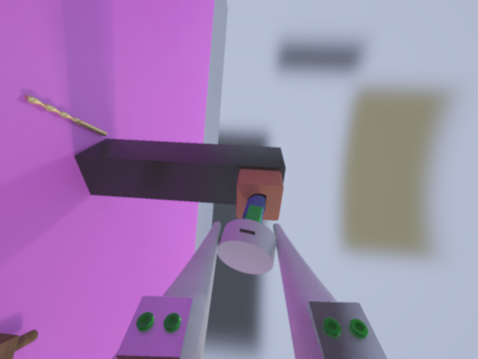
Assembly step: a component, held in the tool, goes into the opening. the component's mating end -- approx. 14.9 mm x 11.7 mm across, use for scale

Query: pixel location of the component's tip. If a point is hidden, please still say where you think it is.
x=258, y=202
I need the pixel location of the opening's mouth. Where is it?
x=258, y=203
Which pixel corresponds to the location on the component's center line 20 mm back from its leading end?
x=252, y=226
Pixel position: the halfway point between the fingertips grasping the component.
x=246, y=224
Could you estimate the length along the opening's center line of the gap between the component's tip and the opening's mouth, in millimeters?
1.6
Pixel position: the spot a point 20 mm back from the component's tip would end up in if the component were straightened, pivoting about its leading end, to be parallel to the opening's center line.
x=259, y=223
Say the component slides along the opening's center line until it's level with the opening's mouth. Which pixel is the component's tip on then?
x=258, y=200
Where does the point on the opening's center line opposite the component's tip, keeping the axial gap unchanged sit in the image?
x=258, y=204
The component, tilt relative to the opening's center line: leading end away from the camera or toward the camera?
Toward
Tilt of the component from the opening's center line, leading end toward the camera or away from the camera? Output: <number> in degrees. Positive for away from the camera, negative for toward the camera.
-10
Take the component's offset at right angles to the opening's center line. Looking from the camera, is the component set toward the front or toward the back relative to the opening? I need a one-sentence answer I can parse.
It is set toward the front.
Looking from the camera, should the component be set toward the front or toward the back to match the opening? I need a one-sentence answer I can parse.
It should be set toward the back.
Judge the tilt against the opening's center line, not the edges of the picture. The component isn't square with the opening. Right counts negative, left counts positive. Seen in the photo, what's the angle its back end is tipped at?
11°
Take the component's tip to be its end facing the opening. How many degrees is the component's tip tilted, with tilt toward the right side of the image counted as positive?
11°
